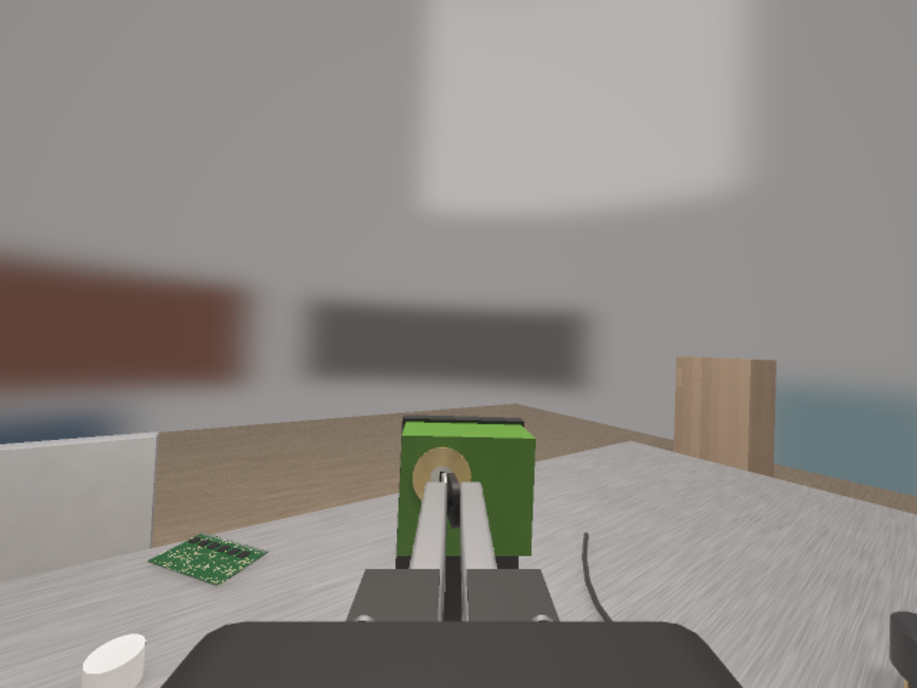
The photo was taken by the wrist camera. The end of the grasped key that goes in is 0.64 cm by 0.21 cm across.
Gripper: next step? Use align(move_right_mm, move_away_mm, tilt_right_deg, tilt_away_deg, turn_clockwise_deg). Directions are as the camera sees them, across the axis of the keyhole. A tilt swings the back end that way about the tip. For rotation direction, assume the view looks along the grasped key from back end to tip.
align(-0.6, 3.0, -6, 2, 2)
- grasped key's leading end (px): [442, 475]
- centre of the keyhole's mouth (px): [441, 477]
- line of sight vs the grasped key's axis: 20 degrees
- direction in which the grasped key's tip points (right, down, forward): [-0.18, 0.05, 0.98]
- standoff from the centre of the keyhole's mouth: 5.2 mm
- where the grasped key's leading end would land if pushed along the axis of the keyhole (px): [442, 472]
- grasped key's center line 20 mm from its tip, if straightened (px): [444, 492]
